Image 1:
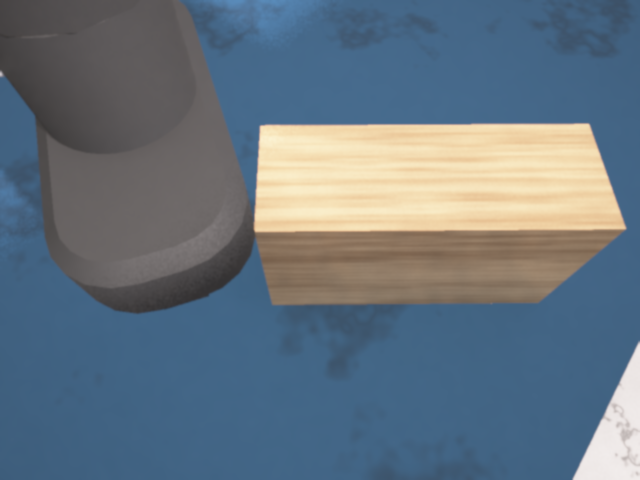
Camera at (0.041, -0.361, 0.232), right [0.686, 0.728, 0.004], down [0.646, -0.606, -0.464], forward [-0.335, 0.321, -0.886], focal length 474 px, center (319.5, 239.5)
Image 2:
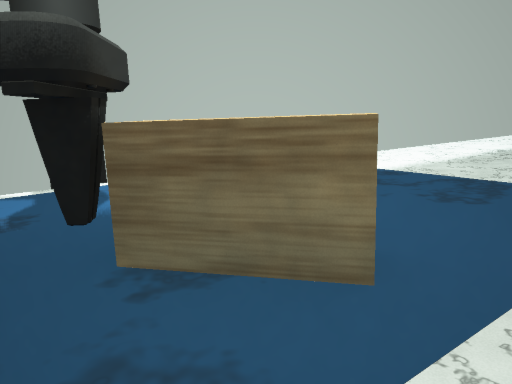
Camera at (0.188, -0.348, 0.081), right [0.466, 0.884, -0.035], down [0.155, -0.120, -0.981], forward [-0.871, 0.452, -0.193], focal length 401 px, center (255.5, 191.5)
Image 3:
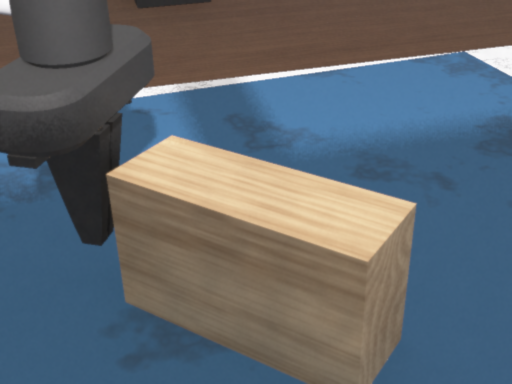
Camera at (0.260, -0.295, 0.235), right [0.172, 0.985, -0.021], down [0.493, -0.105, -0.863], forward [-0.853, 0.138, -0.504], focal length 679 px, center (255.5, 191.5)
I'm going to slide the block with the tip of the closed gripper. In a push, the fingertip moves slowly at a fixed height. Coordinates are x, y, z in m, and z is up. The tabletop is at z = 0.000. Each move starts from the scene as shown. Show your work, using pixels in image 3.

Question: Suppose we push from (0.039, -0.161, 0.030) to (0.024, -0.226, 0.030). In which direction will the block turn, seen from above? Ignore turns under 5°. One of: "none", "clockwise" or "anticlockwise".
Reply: Center of mass: (255, 257)
Path: (471, 310) to (324, 307)
Looking along the push, its line passes 0.025 m left of the center of mass.
Pushing on the left turns it clockwise.
Answer: clockwise

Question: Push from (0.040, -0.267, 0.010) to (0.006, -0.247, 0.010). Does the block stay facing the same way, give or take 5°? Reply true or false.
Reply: Center of mass: (255, 257)
Path: (243, 376) to (273, 319)
Looking along the push, its line passes 0.012 m right of the center of mass.
Pushing on the right turns it counterclockwise.
Answer: false

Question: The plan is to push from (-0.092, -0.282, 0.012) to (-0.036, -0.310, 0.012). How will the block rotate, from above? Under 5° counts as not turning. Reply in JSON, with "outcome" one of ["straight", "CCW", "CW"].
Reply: Center of mass: (255, 257)
Path: (185, 221) to (141, 282)
Looking along the push, its line passes 0.064 m right of the center of mass.
Pushing on the right turns it counterclockwise.
Answer: {"outcome": "CCW"}

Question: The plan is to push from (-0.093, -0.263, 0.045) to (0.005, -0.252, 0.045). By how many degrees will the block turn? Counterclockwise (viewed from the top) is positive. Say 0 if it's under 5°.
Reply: Center of mass: (255, 257)
Path: (214, 169) to (262, 264)
The line of the push goes through the center of mass.
The fingertip meets that side 49° from head-on, so it slides along it, and the force ends up right of the center of mass.
That turns it counterclockwise.
Answer: 18
